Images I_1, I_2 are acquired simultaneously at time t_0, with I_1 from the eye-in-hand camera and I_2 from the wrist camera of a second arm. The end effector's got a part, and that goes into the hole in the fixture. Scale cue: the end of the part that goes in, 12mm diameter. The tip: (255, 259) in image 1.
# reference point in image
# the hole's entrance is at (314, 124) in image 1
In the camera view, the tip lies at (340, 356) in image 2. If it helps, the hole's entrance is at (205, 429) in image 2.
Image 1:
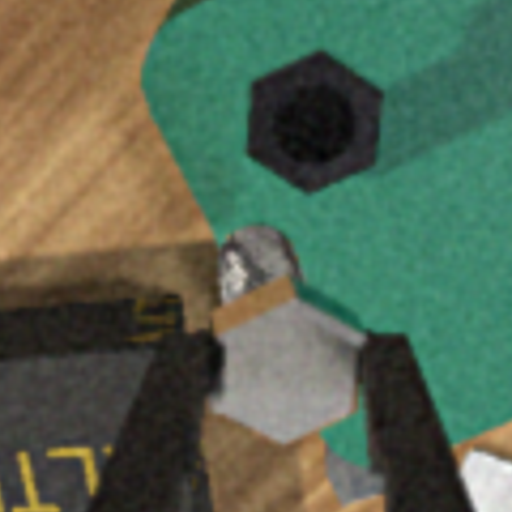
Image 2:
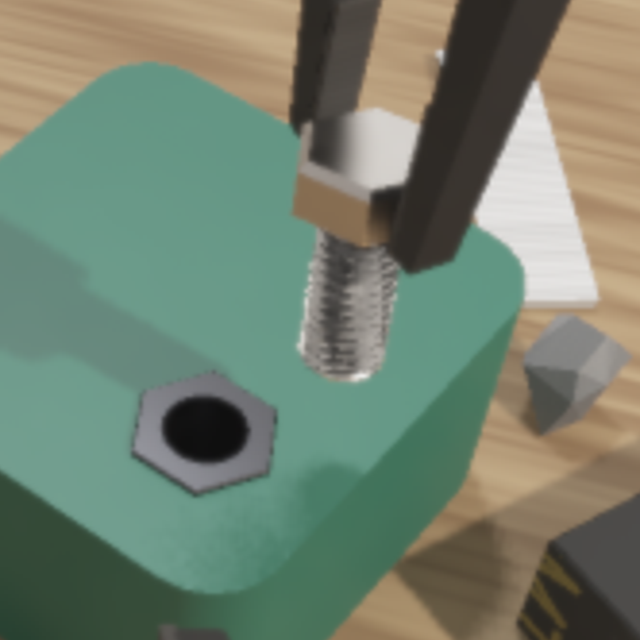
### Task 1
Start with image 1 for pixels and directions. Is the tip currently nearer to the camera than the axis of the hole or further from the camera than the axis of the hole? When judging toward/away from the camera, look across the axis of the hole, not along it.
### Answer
further

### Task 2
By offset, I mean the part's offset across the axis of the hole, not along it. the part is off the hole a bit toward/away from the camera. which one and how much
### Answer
away, 15.6 mm

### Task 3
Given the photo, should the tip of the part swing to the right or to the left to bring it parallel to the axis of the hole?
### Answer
right

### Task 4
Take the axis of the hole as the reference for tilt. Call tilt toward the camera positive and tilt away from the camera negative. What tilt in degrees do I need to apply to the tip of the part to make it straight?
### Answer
-4°

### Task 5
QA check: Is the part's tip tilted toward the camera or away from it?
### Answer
The tip is tilted 4° toward the camera.

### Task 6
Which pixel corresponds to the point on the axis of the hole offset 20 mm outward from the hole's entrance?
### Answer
(315, 162)

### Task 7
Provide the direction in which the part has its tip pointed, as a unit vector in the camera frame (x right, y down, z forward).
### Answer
[-0.15, -0.43, 0.89]

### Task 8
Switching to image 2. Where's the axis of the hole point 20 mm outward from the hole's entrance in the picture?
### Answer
(216, 340)

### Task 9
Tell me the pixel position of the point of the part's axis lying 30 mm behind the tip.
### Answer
(370, 175)

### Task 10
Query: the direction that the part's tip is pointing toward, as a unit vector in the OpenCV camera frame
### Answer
[-0.01, 0.71, 0.70]

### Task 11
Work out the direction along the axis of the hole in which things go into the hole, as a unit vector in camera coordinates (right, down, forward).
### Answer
[0.00, 0.58, 0.81]

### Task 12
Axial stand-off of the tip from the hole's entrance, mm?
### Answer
18.2 mm

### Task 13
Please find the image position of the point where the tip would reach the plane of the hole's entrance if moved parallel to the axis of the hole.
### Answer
(324, 437)

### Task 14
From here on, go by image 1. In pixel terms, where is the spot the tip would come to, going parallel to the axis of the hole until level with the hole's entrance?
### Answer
(259, 217)

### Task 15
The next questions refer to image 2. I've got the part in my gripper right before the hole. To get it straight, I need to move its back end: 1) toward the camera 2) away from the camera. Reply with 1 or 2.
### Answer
1

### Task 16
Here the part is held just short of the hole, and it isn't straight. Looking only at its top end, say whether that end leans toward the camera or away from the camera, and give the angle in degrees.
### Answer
Away from the camera, 10°

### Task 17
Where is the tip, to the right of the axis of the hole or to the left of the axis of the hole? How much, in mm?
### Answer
right, 17.5 mm
